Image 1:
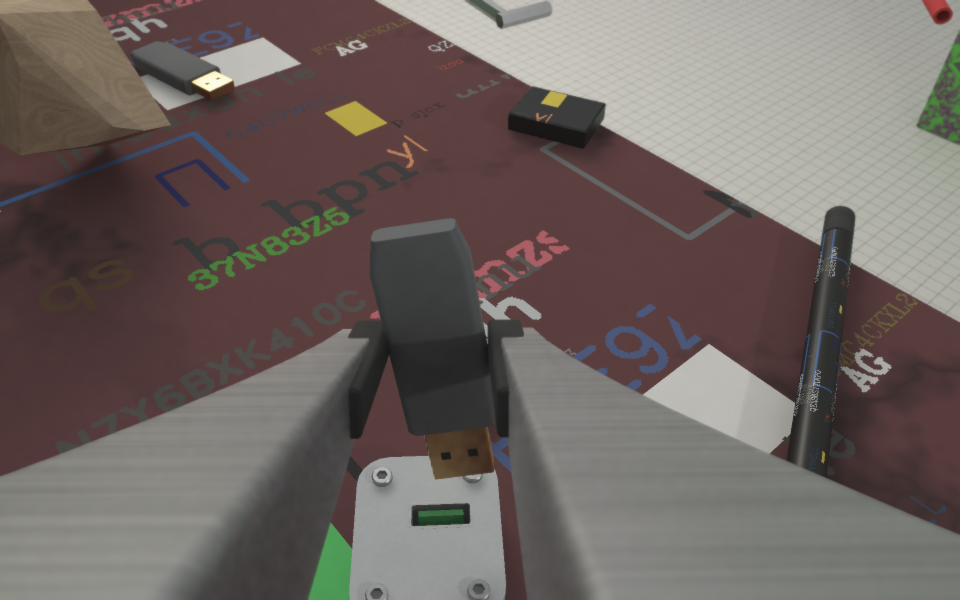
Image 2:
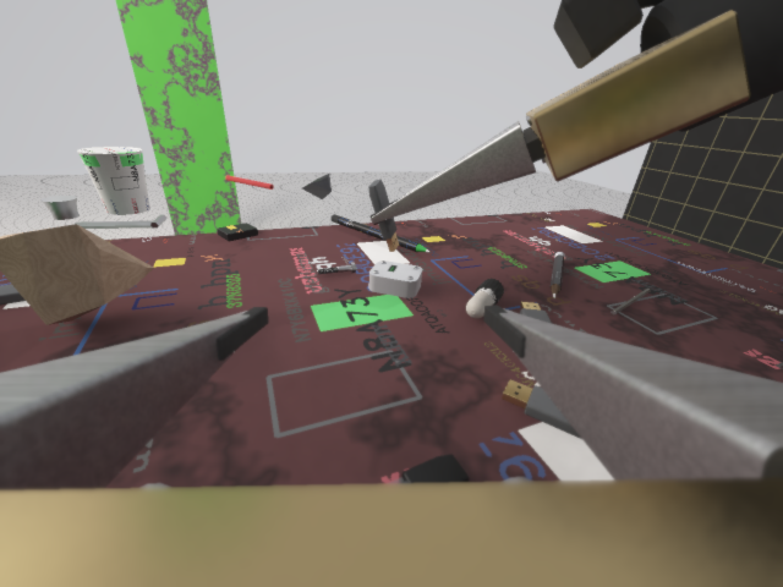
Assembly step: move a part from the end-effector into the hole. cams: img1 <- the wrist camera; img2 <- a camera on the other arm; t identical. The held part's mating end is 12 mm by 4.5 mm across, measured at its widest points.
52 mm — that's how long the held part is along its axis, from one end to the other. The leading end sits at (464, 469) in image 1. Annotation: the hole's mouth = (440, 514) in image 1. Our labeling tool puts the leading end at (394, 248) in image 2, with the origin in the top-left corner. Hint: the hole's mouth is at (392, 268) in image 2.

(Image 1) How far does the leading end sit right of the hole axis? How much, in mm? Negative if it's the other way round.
5

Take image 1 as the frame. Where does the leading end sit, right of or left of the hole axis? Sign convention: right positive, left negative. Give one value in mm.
5
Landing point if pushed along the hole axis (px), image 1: (464, 509)
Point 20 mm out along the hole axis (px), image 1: (438, 459)
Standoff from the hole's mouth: 15 mm
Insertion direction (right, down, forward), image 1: [-0.01, 0.72, 0.69]
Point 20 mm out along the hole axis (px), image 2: (394, 244)
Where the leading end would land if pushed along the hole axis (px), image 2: (393, 265)

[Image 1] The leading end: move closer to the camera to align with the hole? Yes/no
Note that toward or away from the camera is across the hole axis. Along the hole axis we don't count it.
Yes
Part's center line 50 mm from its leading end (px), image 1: (415, 241)
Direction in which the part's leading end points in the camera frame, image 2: [0.26, 0.81, 0.53]
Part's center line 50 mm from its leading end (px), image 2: (375, 186)
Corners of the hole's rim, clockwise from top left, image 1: (411, 505), (469, 503), (470, 524), (411, 526)

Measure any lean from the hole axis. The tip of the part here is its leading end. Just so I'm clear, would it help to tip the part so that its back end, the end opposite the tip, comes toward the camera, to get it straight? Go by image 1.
Yes

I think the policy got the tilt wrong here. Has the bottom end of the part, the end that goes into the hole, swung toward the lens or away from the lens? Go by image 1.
toward

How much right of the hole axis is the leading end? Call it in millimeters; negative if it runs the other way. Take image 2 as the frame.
0
